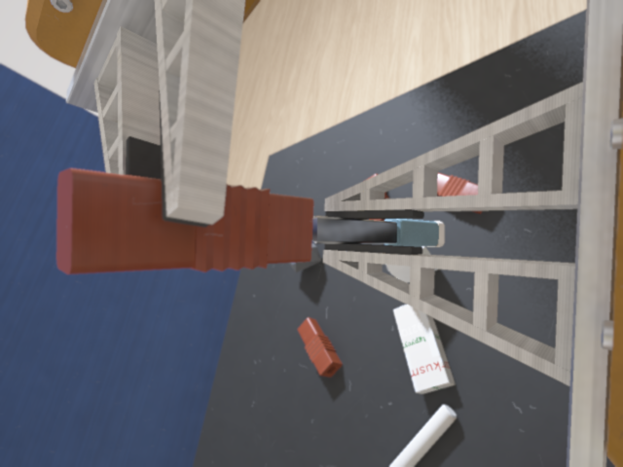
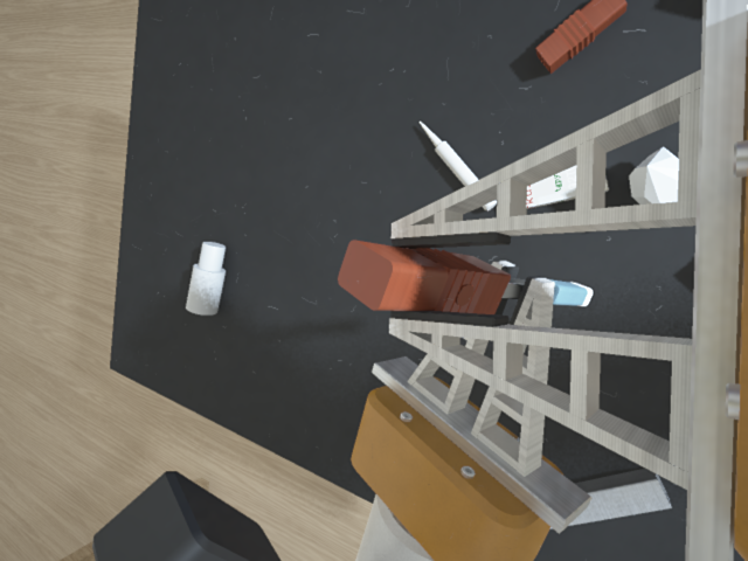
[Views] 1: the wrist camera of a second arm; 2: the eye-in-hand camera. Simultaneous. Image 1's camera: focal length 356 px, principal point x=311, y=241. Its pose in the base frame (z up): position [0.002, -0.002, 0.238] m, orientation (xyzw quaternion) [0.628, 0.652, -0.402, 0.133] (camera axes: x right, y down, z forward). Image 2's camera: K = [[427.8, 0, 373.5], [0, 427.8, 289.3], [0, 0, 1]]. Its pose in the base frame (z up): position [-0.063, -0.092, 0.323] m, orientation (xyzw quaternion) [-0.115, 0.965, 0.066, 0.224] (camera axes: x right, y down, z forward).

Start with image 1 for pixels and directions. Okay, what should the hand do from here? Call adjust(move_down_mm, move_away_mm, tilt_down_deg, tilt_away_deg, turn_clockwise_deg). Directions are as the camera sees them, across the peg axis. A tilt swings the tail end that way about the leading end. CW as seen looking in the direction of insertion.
adjust(0.0, 0.0, 0, 0, -3)
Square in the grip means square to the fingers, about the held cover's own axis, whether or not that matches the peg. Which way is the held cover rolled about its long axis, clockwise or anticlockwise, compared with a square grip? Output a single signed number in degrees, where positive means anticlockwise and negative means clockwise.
-24
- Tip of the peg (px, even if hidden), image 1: x=307, y=229
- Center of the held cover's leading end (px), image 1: x=294, y=229
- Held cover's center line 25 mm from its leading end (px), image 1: x=214, y=226
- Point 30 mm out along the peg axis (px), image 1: x=214, y=226
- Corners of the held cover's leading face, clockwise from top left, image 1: x=279, y=199, x=314, y=198, x=312, y=262, x=277, y=257
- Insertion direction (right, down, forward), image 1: [0.72, 0.00, 0.70]
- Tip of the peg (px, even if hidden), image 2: x=490, y=286
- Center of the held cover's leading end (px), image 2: x=482, y=285
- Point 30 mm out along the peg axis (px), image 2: x=436, y=281
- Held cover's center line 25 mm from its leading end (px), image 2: x=436, y=280
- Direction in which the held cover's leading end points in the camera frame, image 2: [0.72, 0.04, 0.69]
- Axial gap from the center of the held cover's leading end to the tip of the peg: 5 mm
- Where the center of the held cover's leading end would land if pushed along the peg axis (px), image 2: x=490, y=286
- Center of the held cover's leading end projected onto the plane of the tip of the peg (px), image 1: x=307, y=229
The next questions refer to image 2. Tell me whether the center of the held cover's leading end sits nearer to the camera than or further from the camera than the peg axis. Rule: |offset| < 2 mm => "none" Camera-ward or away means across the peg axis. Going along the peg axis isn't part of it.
none
